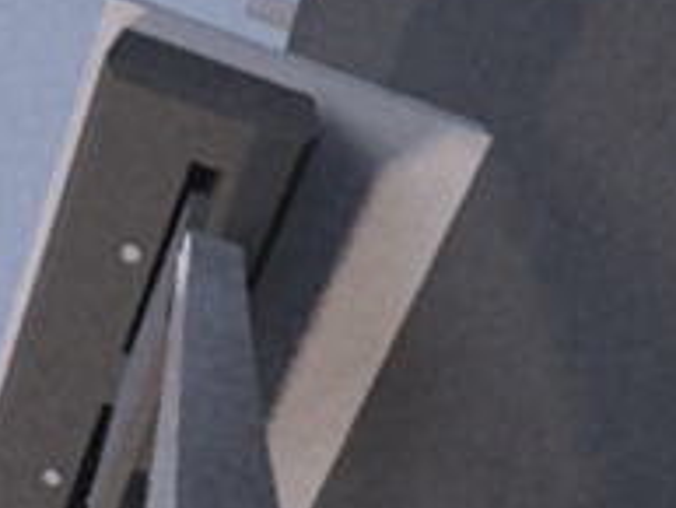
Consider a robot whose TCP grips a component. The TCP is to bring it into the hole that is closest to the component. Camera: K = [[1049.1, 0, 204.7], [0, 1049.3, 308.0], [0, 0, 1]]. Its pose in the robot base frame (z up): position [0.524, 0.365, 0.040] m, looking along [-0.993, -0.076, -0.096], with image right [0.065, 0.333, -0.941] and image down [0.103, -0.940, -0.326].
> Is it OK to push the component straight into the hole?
Yes. It's lined up and straight, so push it straight in.
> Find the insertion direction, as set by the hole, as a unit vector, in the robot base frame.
[-0.94, 0.34, 0.00]
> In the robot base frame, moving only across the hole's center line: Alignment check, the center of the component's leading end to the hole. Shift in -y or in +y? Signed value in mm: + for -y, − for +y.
0
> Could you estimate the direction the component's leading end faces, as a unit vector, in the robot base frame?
[-0.94, 0.34, 0.00]
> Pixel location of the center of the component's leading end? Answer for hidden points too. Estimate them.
[165, 289]
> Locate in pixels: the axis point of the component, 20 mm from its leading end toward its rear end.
[146, 375]
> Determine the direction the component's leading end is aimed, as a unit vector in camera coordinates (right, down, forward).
[0.06, -0.42, 0.91]
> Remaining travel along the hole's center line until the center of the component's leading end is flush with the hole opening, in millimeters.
7 mm
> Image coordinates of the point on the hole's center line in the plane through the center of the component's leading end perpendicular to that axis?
[165, 289]
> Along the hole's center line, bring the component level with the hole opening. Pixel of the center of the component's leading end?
[170, 266]
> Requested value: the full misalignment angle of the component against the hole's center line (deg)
0.2°
